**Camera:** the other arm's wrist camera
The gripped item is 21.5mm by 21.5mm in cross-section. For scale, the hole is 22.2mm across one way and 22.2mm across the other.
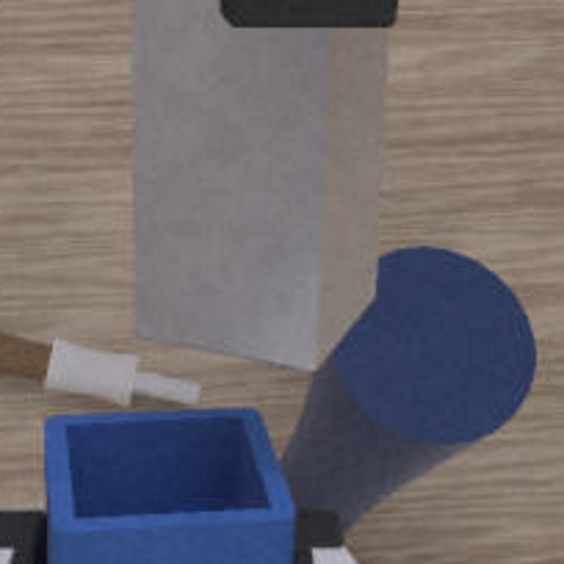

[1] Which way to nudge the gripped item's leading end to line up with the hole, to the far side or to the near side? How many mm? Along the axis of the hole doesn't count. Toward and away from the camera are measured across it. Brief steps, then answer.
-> Tip at (258, 317), hole at (163, 464)
Gap along the axis ≈ 18.4 mm
Pushed straight in, it lands at (253, 457)
Its miss has a component of 8.7 px to the far side
Scale that way ≈ 4.14 px/mm
Offset = 8.7 / 4.14 = 2.1 mm
Answer: near side, 2.1 mm

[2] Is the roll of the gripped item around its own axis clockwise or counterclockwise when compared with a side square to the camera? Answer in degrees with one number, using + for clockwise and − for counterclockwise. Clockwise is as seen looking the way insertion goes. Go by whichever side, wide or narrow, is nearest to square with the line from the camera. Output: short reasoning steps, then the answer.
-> Across its tip, its midline runs from (174, 301) to (347, 333)
Square to the camera, that would run from (166, 315) to (351, 319)
So it's rolled about 21° clockwise
Answer: 21

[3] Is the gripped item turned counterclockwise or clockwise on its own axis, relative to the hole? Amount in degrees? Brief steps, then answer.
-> Across its tip, its midline runs from (174, 301) to (347, 333)
Matched to the hole, that would run from (166, 322) to (349, 313)
So it's rolled about 31° clockwise
Answer: clockwise, 31 degrees

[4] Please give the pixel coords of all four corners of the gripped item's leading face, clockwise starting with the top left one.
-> (134, 337), (209, 269), (375, 298), (315, 373)

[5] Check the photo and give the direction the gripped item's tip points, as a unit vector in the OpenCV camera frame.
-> [-0.01, 0.93, 0.37]

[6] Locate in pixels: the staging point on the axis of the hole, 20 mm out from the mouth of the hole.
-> (165, 310)

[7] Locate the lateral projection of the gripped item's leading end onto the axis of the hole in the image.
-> (165, 322)

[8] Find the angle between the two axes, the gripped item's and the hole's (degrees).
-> 1 degree
